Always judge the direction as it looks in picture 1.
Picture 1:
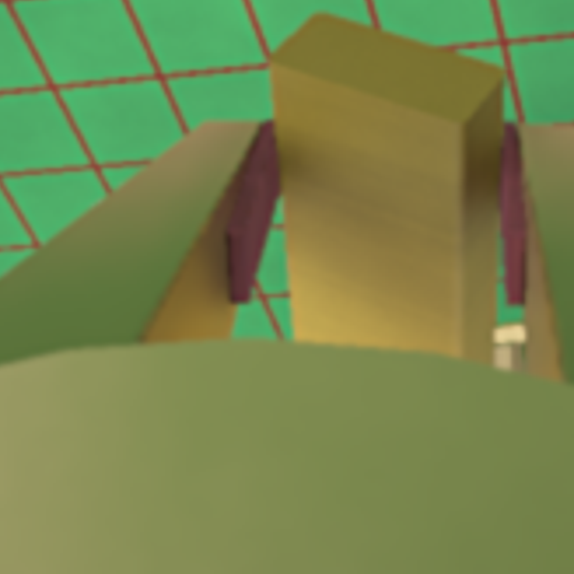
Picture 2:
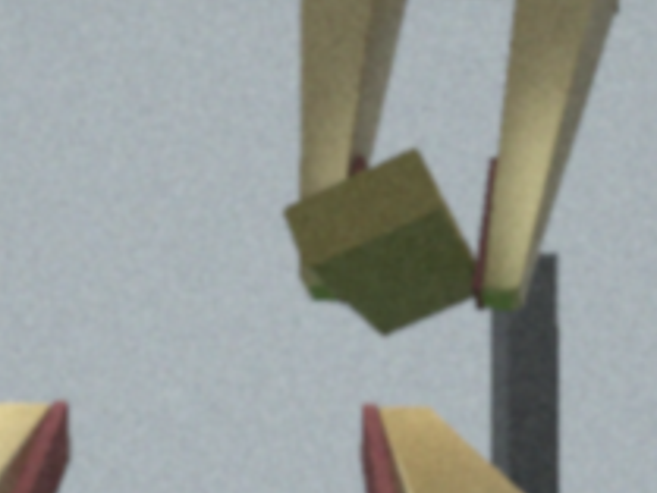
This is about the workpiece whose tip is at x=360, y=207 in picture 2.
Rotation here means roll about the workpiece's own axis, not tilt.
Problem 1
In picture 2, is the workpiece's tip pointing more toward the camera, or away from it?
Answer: toward
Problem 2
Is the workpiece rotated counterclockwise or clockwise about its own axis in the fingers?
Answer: clockwise
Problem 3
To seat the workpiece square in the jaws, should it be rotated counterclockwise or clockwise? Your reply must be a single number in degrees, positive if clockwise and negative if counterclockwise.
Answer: -27.0
